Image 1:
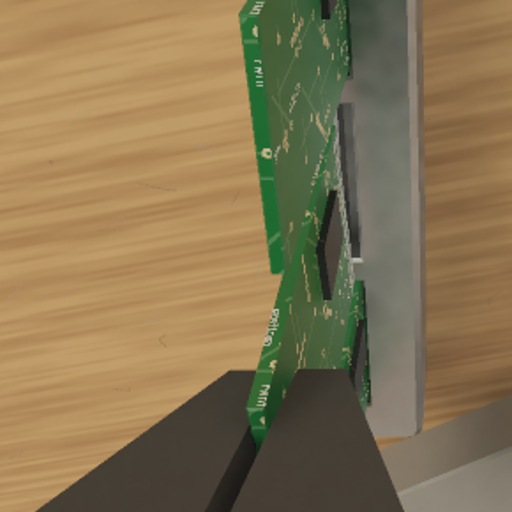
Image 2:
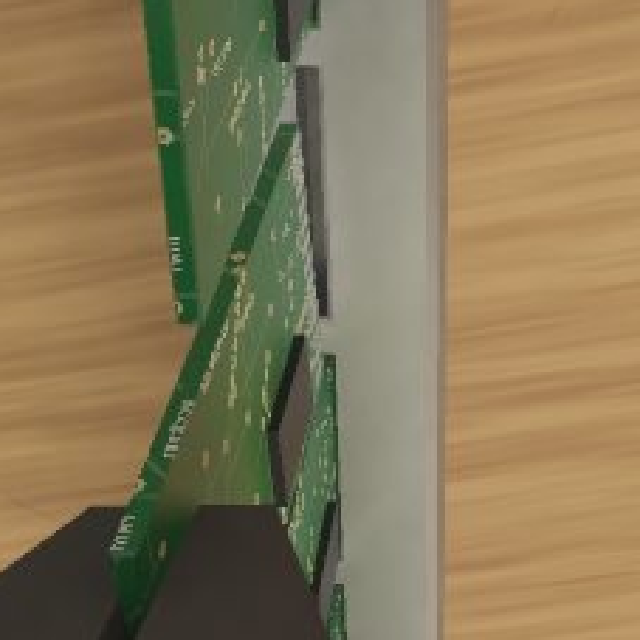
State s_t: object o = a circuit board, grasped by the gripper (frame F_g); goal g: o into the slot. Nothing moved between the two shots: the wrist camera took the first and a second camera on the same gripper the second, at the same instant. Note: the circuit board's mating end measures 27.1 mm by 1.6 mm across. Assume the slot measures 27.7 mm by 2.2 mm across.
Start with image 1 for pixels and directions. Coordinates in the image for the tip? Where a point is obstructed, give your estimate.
(340, 206)
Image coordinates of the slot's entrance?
(348, 186)
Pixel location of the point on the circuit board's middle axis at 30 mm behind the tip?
(309, 353)
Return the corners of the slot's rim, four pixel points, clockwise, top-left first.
(336, 105), (351, 105), (360, 259), (346, 259)
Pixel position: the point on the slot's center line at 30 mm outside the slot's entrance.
(317, 318)
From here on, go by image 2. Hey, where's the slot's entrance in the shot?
(311, 201)
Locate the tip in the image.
(303, 253)
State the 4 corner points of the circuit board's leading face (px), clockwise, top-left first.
(280, 121), (299, 121), (324, 373), (307, 373)
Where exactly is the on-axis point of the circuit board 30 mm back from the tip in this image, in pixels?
(232, 479)
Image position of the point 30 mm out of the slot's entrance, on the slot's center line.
(253, 405)
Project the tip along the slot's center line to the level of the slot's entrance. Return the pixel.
(314, 212)
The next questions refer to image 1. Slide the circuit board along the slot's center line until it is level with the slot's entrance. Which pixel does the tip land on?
(346, 180)
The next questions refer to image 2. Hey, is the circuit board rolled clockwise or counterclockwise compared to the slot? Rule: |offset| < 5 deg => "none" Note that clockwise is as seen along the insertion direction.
none
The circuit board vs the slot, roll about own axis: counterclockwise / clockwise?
Counterclockwise
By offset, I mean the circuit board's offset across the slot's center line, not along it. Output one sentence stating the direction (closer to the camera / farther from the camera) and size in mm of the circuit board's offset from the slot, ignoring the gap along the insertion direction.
The circuit board is 1.1 mm farther from the camera.
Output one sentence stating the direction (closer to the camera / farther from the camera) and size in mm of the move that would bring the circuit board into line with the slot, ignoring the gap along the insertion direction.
Move it 1.1 mm closer to the camera.
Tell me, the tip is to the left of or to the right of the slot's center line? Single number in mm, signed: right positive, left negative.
+0.6
